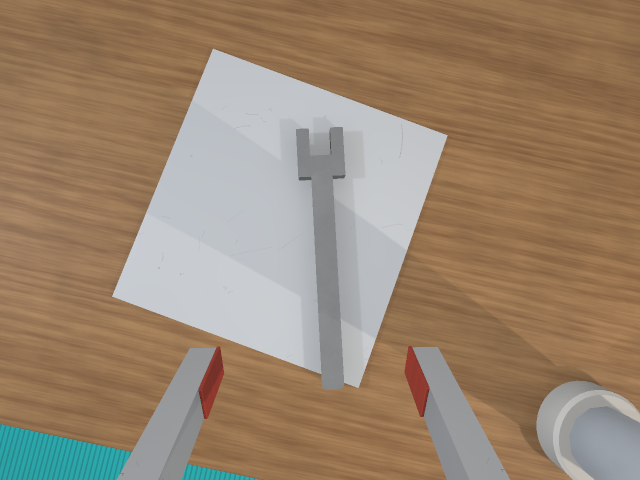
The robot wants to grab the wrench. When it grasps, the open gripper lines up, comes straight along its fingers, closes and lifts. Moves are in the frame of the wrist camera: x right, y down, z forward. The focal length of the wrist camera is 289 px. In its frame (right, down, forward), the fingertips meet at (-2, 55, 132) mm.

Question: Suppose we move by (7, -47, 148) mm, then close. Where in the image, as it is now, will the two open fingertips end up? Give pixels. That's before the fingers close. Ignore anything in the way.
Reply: (281, 248) and (368, 248)

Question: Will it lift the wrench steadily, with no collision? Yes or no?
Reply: Yes

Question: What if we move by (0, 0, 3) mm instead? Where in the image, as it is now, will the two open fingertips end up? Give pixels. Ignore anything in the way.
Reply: (224, 357) and (404, 356)

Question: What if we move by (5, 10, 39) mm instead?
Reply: (252, 350) and (394, 349)

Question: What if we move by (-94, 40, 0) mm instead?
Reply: (15, 448) and (201, 446)
